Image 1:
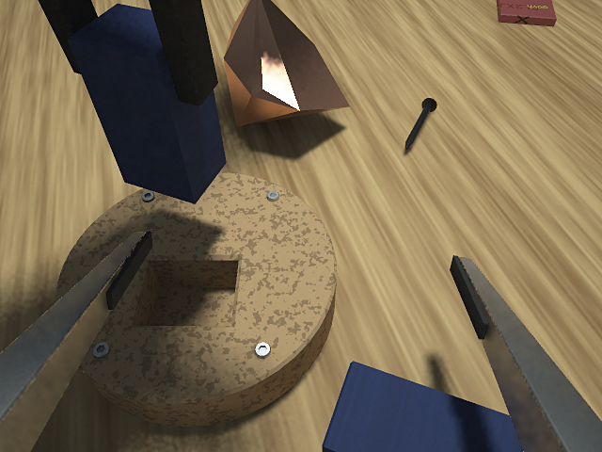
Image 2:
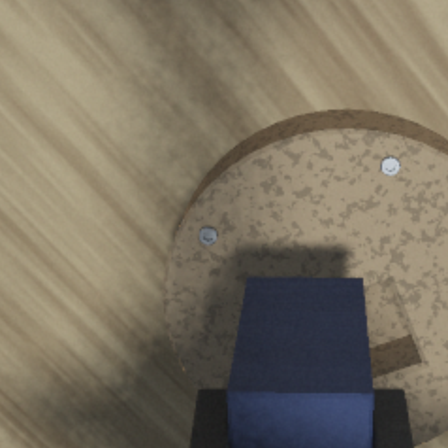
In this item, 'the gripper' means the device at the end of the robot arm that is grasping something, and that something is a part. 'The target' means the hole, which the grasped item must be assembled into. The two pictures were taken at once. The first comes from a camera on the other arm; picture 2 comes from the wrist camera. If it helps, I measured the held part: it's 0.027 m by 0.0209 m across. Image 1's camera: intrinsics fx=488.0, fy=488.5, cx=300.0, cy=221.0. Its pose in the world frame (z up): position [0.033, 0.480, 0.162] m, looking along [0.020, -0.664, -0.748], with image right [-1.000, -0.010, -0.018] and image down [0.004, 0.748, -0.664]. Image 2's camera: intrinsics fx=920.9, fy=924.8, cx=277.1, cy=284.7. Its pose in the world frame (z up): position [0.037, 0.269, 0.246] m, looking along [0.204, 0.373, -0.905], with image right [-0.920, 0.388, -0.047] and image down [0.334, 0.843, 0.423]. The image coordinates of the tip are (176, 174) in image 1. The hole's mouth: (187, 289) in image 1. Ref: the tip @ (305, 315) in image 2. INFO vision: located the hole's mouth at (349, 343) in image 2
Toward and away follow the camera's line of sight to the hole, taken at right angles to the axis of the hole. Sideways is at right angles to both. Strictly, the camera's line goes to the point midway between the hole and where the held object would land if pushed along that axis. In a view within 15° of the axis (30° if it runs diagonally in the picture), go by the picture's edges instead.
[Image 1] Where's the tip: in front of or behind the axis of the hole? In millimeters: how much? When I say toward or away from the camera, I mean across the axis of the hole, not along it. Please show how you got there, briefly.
Image 1: tip at (176, 174), hole at (187, 289)
Image 2: tip at (305, 315), hole at (349, 343)
Let g be the gap along the axis, d the offset away from image 1's camera, and s the offset to the right in image 1
s ≈ 8.0 mm
In image 1 it looks 37.7 mm out along the axis: 0.59 g + 0.81 d - 0.03 s = 37.7
In image 2 it looks -7.1 mm out along the axis: 0.48 g - 0.67 d - 0.57 s = -7.1
Solving: g = 29.8 mm, d = 25.1 mm
=> 25.1 mm behind
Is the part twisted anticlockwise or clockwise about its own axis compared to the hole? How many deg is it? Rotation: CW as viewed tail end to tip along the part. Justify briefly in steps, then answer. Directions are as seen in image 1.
Across its tip, its midline runs from (145, 164) to (209, 183)
Matched to the hole, that would run from (139, 174) to (214, 173)
So it's rolled about 22° clockwise
=> 22° clockwise
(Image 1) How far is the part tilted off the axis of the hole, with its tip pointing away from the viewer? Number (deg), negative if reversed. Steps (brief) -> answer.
If it were straight, the part would be seen about 49° from end-on
It's seen about 49° from end-on
Its tail end leans 49 - 49 = 0°
=> 0
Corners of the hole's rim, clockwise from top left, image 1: (148, 258), (238, 257), (230, 323), (130, 323)
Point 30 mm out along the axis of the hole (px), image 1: (167, 233)
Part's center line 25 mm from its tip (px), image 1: (159, 112)
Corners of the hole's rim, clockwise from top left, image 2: (276, 322), (389, 282), (422, 364), (312, 401)
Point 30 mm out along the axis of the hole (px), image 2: (352, 402)
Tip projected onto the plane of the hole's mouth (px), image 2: (307, 265)
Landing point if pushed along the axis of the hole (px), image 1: (192, 231)
